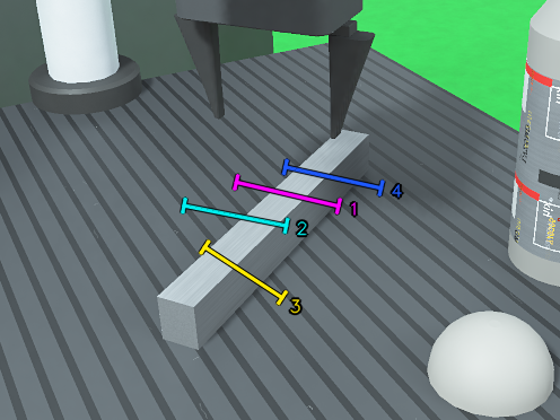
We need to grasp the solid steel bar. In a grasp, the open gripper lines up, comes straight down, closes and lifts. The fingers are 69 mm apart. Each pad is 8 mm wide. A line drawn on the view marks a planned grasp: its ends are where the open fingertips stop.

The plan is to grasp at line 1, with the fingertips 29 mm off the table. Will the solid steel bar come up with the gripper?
No.
